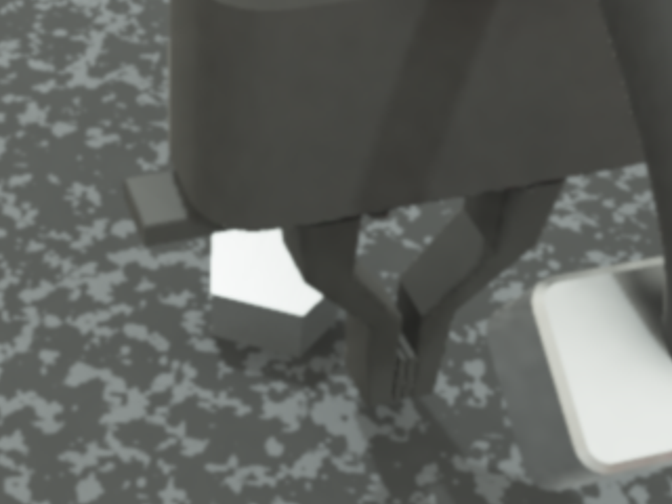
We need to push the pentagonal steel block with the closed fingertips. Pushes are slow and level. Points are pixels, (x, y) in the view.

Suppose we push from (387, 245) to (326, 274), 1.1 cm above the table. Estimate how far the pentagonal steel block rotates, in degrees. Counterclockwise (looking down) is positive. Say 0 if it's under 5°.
-20
